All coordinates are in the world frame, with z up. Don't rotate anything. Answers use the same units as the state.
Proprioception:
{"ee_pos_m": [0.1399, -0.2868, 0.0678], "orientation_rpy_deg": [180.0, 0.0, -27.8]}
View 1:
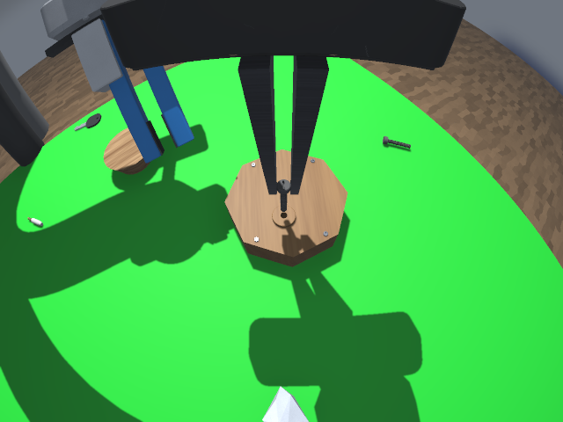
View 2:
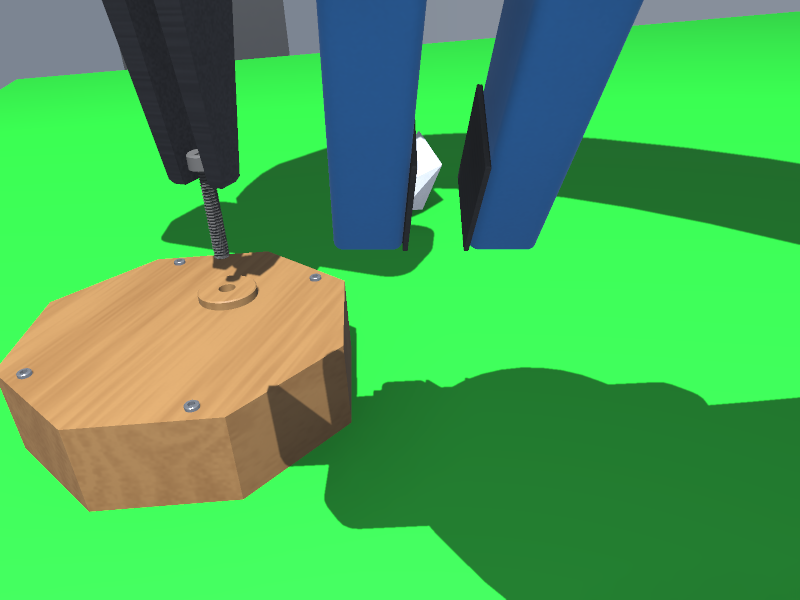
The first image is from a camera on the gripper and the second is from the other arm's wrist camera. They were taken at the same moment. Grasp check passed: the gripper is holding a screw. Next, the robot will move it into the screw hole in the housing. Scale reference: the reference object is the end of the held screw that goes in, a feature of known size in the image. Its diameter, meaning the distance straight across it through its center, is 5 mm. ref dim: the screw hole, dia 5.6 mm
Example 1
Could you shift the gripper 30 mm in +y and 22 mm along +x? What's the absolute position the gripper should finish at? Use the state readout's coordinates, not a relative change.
[0.1619, -0.2568, 0.0678]
